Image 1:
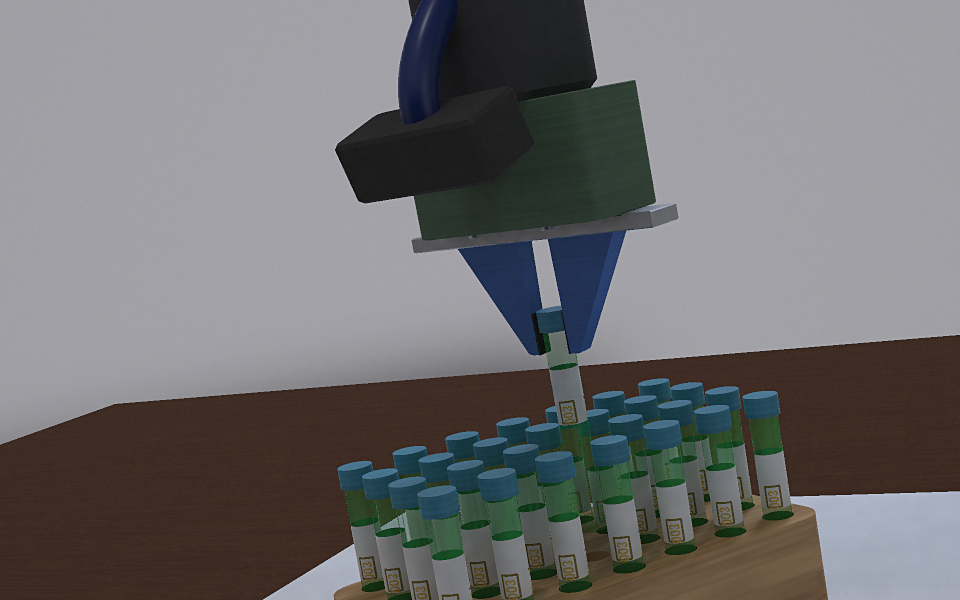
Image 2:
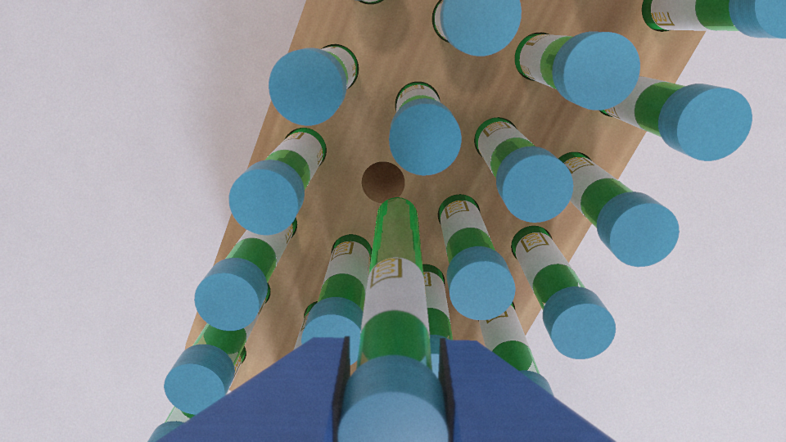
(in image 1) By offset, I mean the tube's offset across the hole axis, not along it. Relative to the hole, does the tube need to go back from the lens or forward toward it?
Forward toward the lens, 8.0 mm.
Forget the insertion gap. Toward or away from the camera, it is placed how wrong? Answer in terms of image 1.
Too far away from the camera
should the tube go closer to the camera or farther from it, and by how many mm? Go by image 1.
closer to the camera, 8.0 mm
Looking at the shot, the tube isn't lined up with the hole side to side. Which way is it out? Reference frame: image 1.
Right
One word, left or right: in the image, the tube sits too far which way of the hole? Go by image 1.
right
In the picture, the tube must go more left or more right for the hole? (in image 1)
More left
